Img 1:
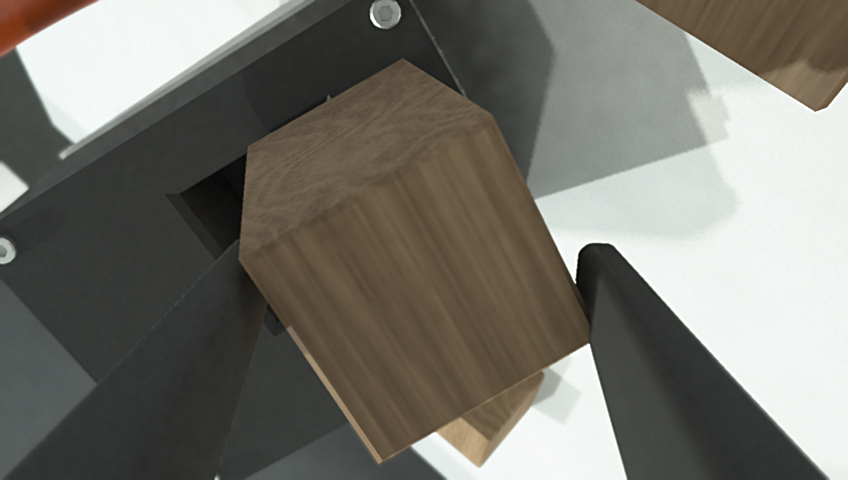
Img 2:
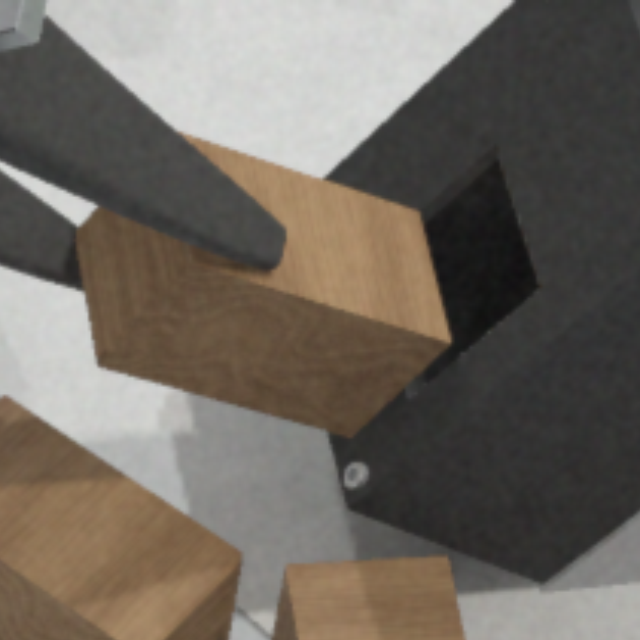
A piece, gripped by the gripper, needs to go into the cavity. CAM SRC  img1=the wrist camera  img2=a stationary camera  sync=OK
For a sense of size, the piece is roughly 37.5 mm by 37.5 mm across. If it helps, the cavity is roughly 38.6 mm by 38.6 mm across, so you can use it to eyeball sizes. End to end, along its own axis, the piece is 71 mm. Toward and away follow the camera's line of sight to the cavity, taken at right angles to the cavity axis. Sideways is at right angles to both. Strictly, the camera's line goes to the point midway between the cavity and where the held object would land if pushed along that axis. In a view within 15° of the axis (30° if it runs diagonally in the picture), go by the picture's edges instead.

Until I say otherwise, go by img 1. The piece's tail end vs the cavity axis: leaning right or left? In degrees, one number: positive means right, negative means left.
5.7
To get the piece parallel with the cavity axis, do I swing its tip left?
No
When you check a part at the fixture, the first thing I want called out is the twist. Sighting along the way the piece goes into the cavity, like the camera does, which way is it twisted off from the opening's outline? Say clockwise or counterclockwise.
clockwise
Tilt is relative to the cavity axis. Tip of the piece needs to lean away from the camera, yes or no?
No
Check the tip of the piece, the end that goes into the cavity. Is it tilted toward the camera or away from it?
Away from it
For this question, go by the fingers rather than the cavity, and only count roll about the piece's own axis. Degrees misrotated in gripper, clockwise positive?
-28.5°
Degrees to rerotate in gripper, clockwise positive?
+28.5°
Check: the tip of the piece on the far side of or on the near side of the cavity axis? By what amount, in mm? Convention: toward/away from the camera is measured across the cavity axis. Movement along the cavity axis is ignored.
13 mm to the near side
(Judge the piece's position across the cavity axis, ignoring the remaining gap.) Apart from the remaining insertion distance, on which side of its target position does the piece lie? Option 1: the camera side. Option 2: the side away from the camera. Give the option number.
1
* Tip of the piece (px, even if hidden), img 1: (368, 175)
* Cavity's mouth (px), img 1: (299, 222)
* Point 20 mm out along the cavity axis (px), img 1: (293, 257)
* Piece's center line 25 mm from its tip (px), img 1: (384, 207)
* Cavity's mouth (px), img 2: (452, 272)
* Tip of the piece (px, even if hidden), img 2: (388, 326)
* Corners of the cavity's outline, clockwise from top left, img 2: (375, 259), (492, 155), (533, 285), (412, 388)
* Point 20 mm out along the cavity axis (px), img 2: (389, 243)
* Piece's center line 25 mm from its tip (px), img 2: (300, 299)
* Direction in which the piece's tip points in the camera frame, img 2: [0.84, 0.17, 0.52]
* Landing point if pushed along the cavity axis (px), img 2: (395, 329)
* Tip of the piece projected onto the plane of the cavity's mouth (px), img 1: (367, 172)
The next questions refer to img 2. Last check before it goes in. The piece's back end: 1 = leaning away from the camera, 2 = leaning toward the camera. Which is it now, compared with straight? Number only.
1
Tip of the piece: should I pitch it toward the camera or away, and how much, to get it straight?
Away, 4.3°
